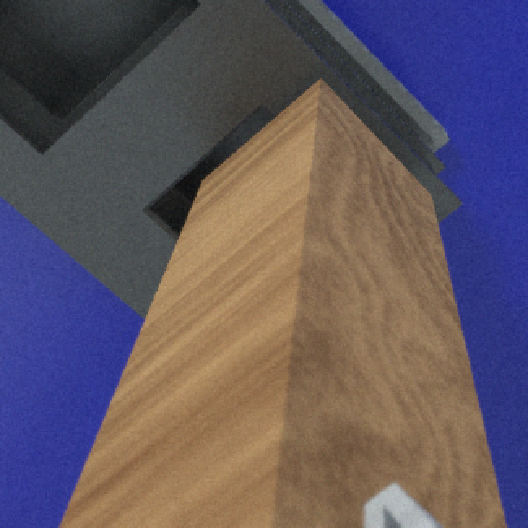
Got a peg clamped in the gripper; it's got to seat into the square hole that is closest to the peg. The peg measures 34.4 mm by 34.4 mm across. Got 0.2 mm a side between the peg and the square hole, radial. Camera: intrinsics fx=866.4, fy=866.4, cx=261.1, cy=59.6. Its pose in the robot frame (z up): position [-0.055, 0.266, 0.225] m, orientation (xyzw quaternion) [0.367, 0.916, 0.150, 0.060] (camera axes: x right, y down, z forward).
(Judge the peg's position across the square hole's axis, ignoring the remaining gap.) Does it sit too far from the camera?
No.

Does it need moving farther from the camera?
Yes.

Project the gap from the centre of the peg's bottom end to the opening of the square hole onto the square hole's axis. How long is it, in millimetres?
4.7 mm

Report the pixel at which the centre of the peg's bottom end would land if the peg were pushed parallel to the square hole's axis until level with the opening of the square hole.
(314, 177)

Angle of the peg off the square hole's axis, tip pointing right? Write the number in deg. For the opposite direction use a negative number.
+5

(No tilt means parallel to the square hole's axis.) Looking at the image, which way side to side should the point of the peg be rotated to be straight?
Left

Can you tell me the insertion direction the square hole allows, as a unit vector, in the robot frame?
[0.00, 0.00, -1.00]

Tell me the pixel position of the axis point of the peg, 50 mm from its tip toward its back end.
(304, 314)

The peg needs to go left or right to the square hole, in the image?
Left

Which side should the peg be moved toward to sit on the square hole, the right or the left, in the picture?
left

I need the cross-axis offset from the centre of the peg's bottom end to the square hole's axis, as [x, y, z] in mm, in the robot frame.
[14.6, -2.1, 0.0]

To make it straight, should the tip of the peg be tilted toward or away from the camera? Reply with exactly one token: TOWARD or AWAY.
TOWARD

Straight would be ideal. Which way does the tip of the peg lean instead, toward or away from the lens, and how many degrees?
Away from the lens, 4°

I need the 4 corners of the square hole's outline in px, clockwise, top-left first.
(148, 210), (262, 109), (370, 215), (256, 308)

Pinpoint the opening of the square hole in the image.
(259, 212)

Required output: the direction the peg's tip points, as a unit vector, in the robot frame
[-0.03, 0.11, -0.99]

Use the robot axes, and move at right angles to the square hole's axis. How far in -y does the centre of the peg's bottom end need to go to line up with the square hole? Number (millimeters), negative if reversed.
+2.1

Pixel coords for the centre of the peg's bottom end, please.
(315, 187)

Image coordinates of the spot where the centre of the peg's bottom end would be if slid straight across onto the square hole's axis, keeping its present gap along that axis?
(259, 223)
